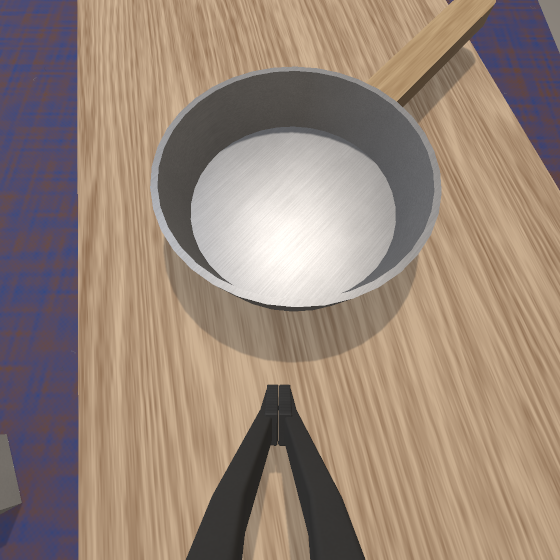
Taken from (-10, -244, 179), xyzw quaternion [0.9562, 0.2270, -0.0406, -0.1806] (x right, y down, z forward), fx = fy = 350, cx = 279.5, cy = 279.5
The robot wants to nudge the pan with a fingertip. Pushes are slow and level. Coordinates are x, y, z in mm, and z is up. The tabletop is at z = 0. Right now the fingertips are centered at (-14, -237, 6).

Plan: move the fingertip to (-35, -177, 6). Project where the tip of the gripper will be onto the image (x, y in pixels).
(293, 274)

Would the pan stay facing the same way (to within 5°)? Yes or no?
Yes

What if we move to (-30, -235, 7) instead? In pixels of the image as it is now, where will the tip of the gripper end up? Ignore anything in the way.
(250, 378)
